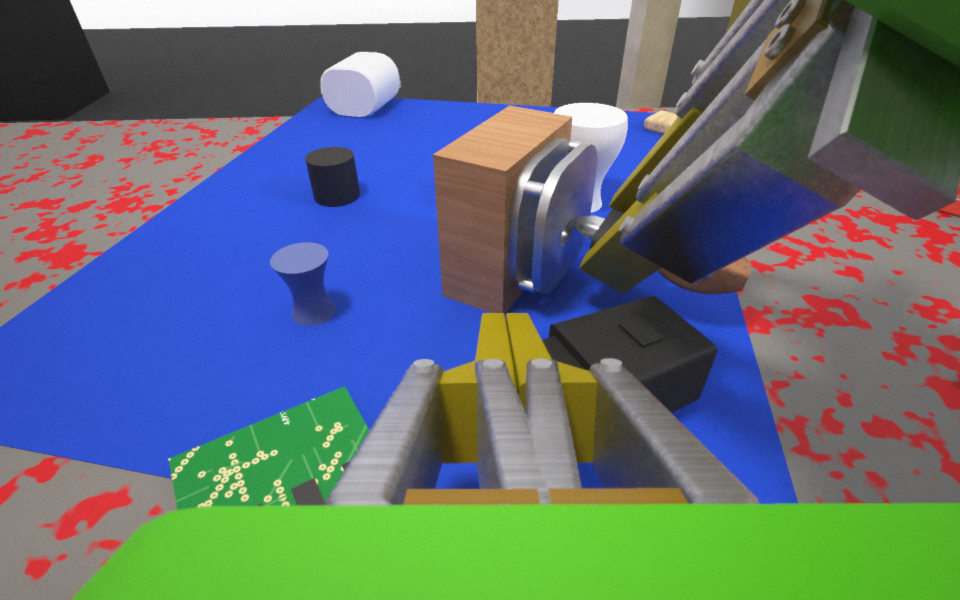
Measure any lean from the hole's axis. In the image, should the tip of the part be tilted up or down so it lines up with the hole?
down

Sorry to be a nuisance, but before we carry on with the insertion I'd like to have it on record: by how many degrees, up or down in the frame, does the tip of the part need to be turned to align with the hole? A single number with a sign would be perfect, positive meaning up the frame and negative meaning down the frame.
-4°

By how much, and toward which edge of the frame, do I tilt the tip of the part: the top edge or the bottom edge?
4° toward the bottom edge

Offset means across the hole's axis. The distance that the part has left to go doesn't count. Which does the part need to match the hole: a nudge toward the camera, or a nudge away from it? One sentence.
It needs a nudge toward the camera.

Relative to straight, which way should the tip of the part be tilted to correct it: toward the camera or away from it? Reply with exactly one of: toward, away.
away

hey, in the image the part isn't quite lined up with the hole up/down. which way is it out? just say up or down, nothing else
up
